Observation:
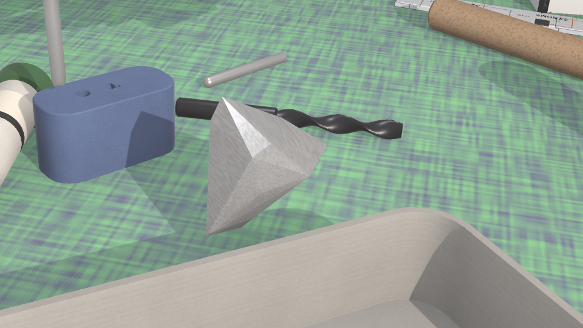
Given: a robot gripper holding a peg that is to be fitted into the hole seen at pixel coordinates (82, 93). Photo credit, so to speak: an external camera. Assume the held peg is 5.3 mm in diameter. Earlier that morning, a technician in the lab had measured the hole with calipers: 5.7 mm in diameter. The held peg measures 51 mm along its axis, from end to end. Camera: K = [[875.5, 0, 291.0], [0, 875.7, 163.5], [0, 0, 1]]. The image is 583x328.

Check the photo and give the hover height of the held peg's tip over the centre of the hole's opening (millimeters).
3.8

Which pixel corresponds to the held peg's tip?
x=59, y=85

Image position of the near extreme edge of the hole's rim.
x=83, y=96

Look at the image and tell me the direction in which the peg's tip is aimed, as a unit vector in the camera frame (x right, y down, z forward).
[-0.05, 0.85, 0.52]

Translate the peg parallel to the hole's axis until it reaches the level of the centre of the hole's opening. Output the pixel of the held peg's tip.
x=60, y=95

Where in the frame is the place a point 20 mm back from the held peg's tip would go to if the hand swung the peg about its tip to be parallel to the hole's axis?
x=55, y=34

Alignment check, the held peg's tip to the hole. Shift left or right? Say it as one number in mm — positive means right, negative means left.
+8.2

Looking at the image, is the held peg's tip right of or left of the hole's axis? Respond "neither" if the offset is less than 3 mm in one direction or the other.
Left

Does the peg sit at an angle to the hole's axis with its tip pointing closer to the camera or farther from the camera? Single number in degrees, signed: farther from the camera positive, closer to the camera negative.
+1.8
